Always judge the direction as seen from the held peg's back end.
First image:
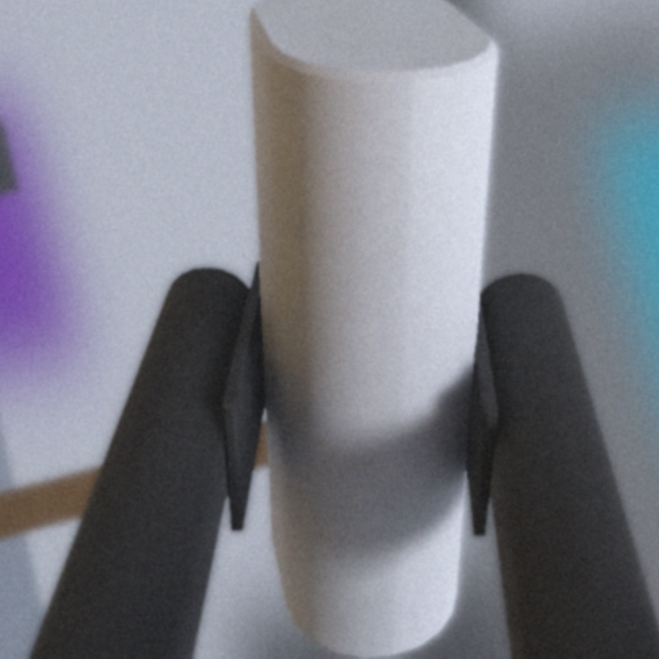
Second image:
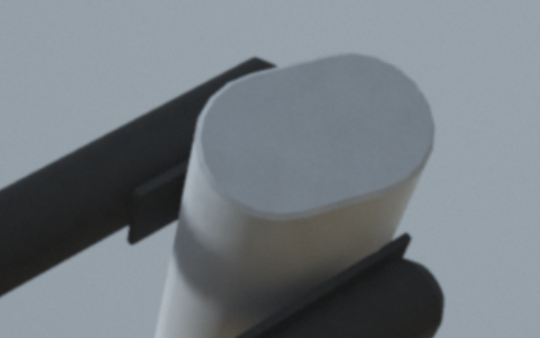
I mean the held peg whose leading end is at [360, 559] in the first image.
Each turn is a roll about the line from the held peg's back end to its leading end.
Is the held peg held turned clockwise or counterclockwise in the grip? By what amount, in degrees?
15° counterclockwise
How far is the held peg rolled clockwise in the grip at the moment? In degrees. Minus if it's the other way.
-15
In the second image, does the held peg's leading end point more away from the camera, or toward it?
toward
